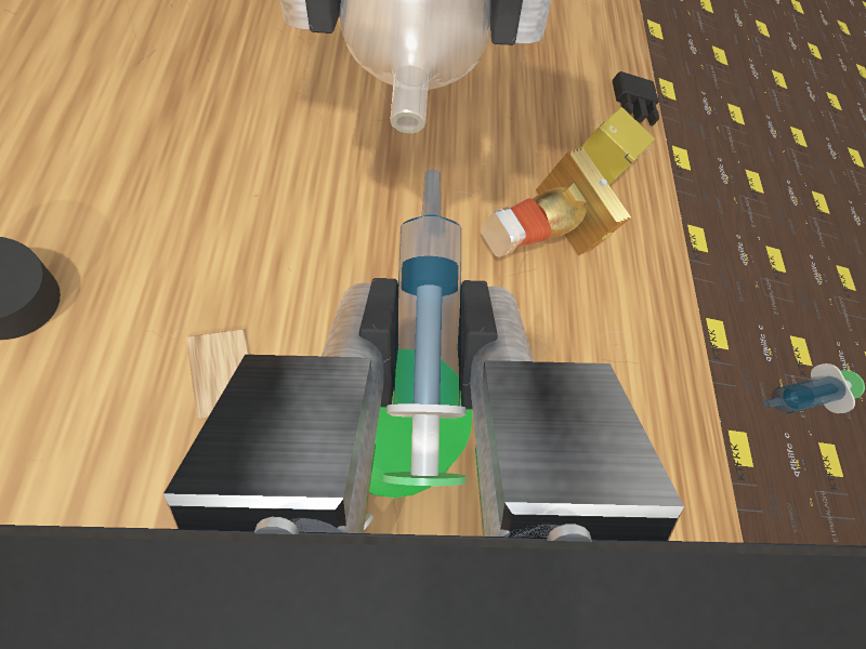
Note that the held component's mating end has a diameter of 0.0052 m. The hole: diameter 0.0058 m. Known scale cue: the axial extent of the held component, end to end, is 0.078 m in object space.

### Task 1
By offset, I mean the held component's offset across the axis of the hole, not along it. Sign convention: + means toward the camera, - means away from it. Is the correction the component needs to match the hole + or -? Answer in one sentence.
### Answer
The correction is +.

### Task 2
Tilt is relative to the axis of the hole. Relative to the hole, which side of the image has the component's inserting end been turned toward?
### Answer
Left

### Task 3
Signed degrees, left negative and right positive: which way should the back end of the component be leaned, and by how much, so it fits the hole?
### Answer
-2°

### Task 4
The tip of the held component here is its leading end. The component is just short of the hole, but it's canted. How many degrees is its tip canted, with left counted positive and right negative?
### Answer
+2°

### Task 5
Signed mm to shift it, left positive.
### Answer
7.5 mm

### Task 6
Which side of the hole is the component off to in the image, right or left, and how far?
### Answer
Right, 7.5 mm

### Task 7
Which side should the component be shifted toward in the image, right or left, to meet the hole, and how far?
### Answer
Left, 7.5 mm
